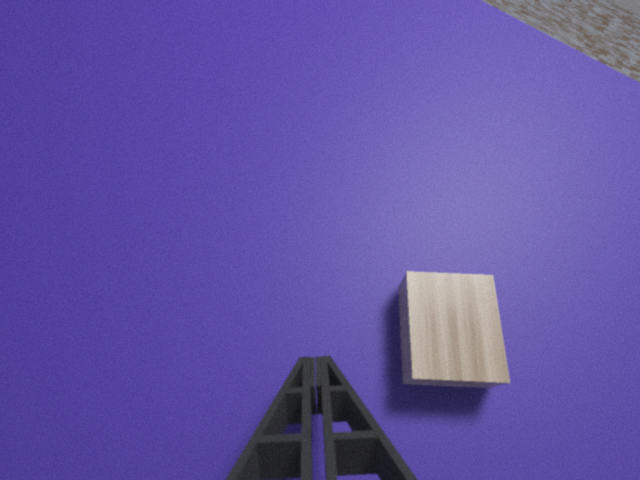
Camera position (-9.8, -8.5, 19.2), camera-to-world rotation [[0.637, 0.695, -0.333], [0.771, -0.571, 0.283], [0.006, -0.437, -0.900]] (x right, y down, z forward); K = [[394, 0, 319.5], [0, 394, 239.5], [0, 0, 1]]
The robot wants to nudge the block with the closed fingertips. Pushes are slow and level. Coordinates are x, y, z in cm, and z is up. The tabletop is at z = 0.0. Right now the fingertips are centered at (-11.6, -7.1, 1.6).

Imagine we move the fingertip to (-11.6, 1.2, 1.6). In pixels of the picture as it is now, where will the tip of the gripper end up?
(447, 257)

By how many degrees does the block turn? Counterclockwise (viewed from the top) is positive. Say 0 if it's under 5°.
-36

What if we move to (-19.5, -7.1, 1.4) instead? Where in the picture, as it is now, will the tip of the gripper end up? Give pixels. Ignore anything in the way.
(216, 245)

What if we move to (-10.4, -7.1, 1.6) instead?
(334, 394)
